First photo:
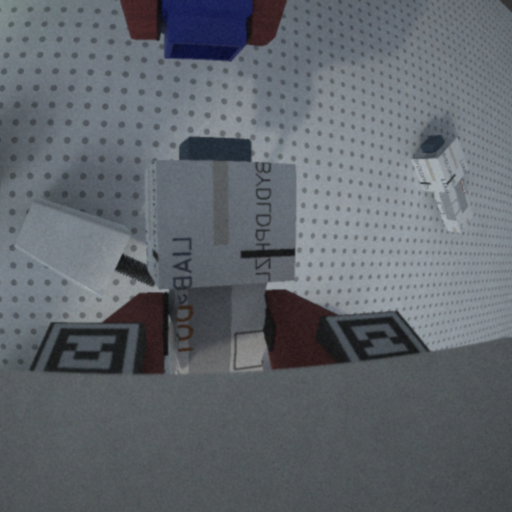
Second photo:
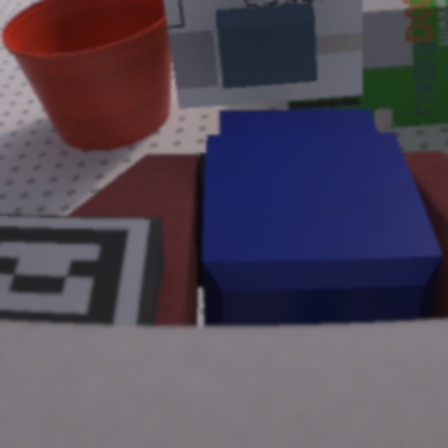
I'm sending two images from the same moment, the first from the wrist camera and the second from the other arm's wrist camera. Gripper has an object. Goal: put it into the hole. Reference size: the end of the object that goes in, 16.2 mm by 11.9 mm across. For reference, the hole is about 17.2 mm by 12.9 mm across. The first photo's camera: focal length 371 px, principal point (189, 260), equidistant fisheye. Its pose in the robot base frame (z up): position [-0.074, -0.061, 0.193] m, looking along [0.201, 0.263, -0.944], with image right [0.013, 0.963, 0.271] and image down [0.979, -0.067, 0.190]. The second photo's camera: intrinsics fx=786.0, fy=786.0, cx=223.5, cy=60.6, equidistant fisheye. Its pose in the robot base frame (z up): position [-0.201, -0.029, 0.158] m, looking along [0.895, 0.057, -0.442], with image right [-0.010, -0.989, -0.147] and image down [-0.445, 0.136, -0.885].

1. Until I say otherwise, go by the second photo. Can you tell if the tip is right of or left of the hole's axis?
left
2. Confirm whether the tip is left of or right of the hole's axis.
left
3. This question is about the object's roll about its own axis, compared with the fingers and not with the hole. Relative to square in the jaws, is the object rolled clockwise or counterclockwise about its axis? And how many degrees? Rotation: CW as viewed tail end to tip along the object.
clockwise, 10°
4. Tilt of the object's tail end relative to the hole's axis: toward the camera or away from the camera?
toward
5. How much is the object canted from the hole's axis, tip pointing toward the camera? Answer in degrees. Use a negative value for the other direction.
-5
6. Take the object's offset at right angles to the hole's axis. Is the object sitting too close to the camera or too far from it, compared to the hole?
Too close
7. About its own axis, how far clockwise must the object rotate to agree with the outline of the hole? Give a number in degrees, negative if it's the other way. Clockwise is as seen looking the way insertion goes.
-5
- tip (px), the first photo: (213, 140)
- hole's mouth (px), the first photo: (202, 52)
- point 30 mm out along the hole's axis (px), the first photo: (203, 158)
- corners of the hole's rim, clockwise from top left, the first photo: (173, 43), (239, 47), (228, 60), (169, 57)
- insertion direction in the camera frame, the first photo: [0.00, -0.97, -0.24]
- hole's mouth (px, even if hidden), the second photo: (292, 159)
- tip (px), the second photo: (268, 55)
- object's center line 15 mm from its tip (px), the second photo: (263, 16)
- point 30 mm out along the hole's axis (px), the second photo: (278, 69)
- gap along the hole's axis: 25.6 mm
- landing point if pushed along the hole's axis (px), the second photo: (278, 131)
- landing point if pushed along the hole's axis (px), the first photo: (213, 47)
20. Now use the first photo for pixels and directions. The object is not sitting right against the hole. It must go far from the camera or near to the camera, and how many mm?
Far from the camera, by 4.0 mm.
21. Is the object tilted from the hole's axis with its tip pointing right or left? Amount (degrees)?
left, 1°
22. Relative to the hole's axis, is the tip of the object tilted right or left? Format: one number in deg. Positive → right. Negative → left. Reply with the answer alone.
-1
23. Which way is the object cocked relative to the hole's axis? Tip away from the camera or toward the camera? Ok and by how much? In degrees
away, 5°
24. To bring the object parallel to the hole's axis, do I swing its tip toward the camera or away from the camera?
toward
